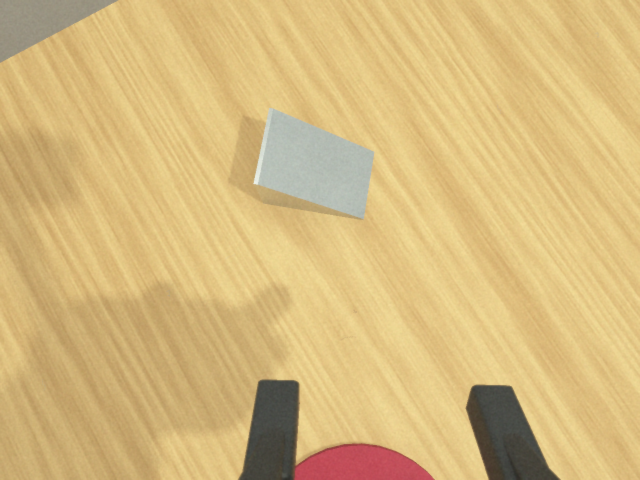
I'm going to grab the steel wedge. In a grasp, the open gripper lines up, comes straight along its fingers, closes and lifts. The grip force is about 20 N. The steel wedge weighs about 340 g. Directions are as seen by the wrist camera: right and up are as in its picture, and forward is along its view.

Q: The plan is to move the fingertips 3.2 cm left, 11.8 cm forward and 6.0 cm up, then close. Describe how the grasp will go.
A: A finger hits the steel wedge on the way in.

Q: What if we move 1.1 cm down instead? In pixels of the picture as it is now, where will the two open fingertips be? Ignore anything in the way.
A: (299, 435) and (467, 439)

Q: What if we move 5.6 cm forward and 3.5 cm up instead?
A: (306, 247) and (418, 249)
